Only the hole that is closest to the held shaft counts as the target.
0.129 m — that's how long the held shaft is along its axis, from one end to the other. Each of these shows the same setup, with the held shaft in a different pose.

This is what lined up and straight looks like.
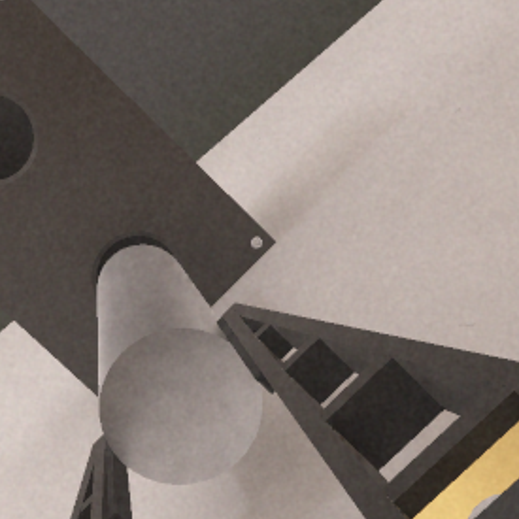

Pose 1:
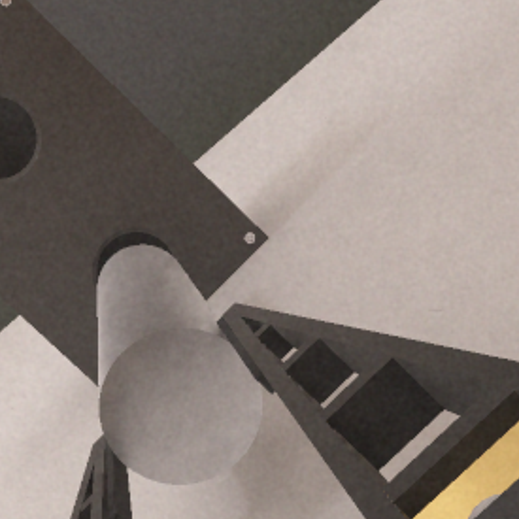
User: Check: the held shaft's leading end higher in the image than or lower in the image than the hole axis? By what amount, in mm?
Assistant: 0.0 mm
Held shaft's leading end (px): [142, 289]
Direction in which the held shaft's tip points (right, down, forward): [0.00, -0.17, 0.99]

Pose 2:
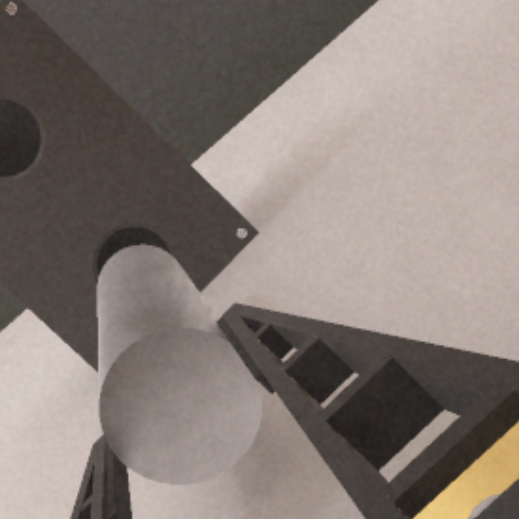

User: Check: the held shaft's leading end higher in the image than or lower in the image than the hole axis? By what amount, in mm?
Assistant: 0.1 mm lower
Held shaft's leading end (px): [142, 289]
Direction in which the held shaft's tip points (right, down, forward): [0.00, -0.17, 0.99]

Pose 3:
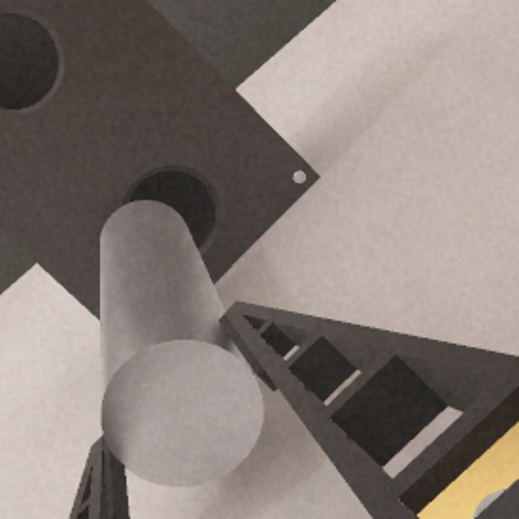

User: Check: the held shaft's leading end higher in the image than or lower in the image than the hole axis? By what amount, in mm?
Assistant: 9.3 mm lower
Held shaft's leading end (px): [145, 244]
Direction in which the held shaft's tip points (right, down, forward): [0.00, -0.30, 0.95]

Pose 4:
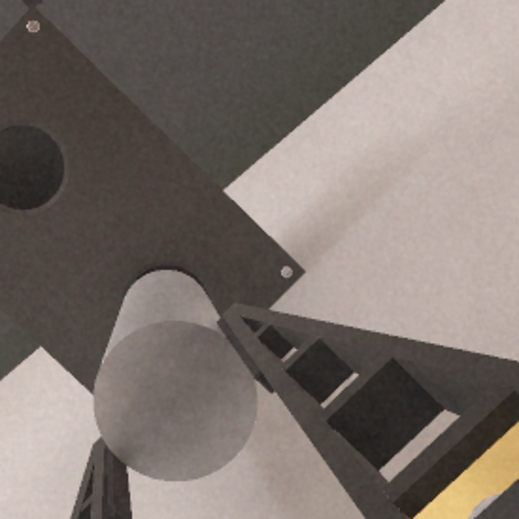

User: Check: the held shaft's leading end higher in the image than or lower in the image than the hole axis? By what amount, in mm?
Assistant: 1.3 mm higher
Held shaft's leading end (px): [166, 314]
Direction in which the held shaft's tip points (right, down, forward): [0.08, -0.09, 0.99]

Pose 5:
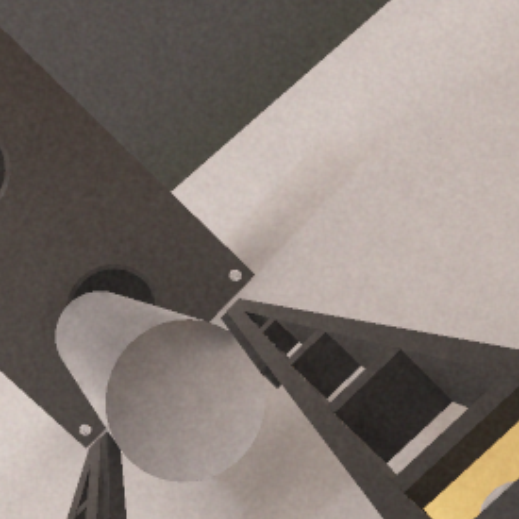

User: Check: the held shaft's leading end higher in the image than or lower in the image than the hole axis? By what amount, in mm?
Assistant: 6.0 mm lower
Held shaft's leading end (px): [100, 335]
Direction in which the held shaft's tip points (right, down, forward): [-0.12, -0.03, 0.99]

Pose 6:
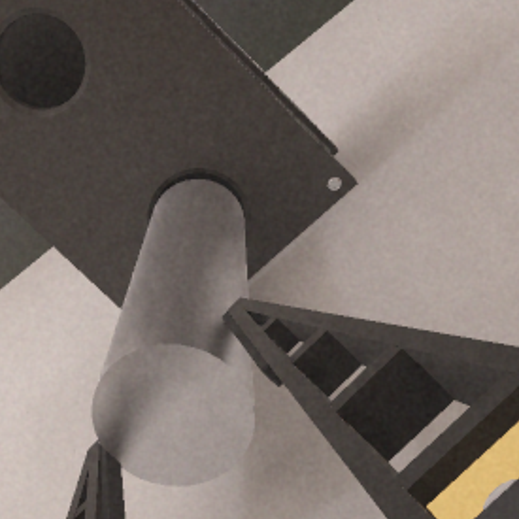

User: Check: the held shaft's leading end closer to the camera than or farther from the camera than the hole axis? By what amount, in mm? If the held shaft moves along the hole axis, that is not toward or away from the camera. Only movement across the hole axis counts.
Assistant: 0.1 mm farther
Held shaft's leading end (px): [197, 224]
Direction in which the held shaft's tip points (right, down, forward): [0.16, -0.36, 0.92]

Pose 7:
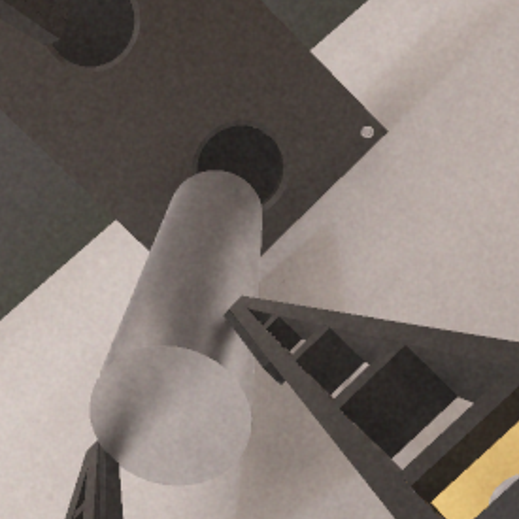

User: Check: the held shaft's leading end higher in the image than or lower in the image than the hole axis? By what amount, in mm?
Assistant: 13.8 mm lower
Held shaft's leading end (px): [215, 215]
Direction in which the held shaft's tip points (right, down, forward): [0.21, -0.38, 0.90]
